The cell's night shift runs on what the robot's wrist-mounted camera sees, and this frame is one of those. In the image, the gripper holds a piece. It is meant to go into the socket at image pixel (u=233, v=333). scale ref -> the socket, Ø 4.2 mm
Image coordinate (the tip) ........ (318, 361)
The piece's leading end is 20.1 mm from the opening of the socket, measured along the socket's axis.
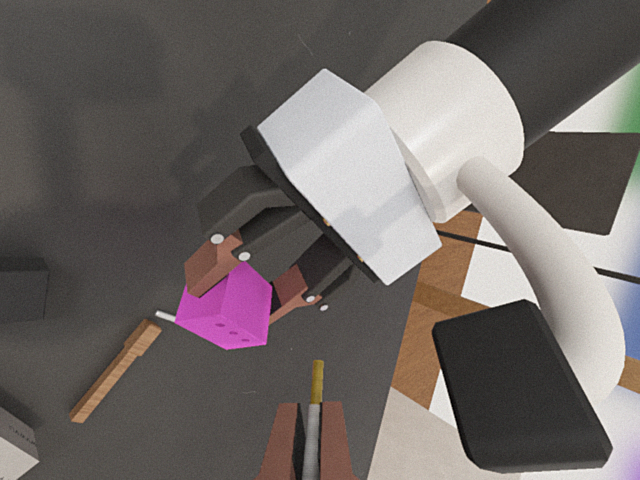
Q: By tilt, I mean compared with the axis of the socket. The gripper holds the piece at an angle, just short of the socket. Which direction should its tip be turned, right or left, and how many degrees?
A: Left, 3 degrees
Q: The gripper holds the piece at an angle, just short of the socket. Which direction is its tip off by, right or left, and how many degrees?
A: Right, 3 degrees
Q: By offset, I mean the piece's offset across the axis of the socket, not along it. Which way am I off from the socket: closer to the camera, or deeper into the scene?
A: Closer to the camera.
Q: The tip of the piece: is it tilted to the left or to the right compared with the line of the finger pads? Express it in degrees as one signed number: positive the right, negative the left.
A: 4
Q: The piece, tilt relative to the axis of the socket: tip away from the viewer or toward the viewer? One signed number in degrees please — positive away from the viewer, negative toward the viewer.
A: 0
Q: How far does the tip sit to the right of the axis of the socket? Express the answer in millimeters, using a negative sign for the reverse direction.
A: 34.9
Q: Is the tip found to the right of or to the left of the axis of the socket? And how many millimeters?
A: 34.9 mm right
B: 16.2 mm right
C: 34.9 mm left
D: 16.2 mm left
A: A
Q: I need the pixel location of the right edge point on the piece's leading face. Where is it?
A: (323, 361)
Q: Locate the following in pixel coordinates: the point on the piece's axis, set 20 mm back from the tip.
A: (314, 427)
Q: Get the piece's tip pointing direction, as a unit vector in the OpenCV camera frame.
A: [0.05, -0.79, 0.62]
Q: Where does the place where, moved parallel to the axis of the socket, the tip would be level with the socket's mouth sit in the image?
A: (318, 308)
